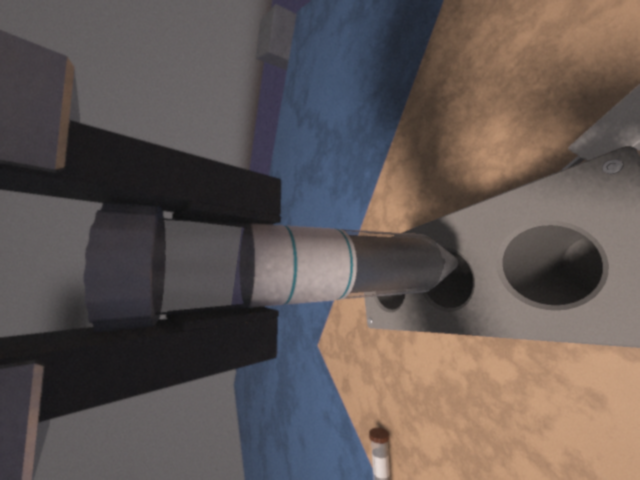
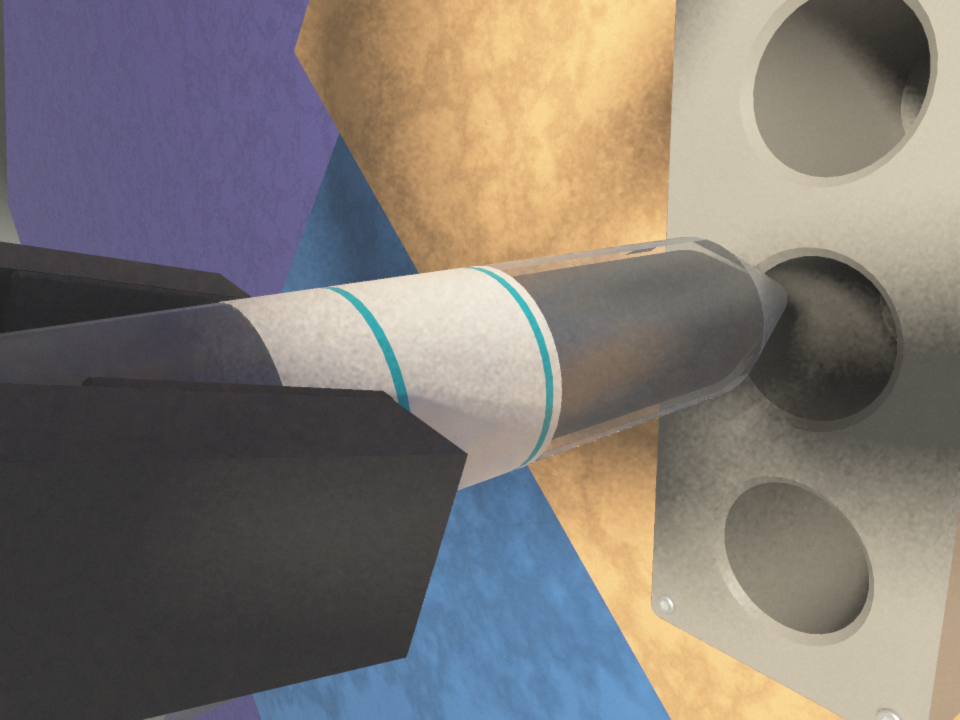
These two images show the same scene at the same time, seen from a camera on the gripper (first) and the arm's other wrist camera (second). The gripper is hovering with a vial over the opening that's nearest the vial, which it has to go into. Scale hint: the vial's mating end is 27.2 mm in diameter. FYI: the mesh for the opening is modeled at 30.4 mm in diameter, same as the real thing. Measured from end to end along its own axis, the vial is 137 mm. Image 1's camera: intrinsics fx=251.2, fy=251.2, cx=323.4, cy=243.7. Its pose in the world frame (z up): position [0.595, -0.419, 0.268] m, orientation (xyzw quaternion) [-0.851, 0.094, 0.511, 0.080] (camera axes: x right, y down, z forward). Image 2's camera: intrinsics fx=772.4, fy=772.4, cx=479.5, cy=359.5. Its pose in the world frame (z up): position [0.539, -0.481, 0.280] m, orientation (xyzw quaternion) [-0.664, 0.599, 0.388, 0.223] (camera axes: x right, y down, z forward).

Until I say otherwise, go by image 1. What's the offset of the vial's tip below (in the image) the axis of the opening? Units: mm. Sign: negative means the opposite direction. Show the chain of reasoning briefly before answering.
Tip at [451, 262], opening at [443, 279]
Gap along the axis ≈ 0.2 mm
Pushed straight in, it lands at [452, 262]
Its miss has a component of 16.3 px toward the top of the picture
Scale that way ≈ 1.93 px/mm
Offset = 16.3 / 1.93 = 8.4 mm
So: -8.4

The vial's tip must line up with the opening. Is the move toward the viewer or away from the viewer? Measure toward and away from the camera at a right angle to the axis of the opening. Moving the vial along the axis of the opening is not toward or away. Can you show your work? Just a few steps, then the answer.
Image 1: tip at [451, 262], opening at [443, 279]
Image 2: tip at [770, 298], opening at [805, 341]
Let g be the gap along the axis, d the offset away from image 1's camera, and s the offset downward in image 1
s ≈ -8.4 mm
In image 1 it looks -4.8 mm out along the axis: 0.6 g + 0.8 d + 0.04 s = -4.8
In image 2 it looks -9.4 mm across the axis (down is positive): 0.84 d + 0.54 s = -9.4
Solving: g = 0.3 mm, d = -5.8 mm
So: away

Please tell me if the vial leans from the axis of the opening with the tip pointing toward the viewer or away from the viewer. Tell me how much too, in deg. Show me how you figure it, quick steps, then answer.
If it were straight, the vial would be seen about 35° from end-on
It's seen about 36° from end-on
Its back end leans 36 - 35 = 1° away from the viewer, so its tip points toward the viewer
So: toward, 1°

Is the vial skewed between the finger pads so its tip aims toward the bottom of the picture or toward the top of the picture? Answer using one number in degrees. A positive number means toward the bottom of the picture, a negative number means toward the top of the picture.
-1

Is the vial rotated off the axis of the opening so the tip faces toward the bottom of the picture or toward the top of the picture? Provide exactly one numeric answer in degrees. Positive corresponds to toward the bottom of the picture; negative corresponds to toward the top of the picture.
-1

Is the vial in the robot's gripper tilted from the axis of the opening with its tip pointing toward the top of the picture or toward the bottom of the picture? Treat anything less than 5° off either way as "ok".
ok
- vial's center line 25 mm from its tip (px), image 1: [416, 263]
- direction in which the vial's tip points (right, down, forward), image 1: [0.89, 0.03, 0.46]
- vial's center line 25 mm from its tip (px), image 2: [687, 319]
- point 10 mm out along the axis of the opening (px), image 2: [775, 349]
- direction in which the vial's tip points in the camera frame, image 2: [0.78, -0.18, 0.60]
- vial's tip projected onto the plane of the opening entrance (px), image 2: [770, 298]

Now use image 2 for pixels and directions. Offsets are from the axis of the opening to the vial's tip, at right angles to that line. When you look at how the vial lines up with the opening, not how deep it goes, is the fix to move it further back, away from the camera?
No
